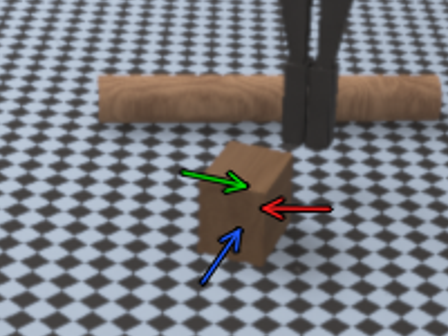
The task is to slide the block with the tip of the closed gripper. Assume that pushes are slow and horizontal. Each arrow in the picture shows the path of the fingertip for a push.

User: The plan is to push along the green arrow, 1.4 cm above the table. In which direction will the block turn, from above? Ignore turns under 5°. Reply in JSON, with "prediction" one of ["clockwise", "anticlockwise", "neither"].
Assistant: {"prediction": "clockwise"}
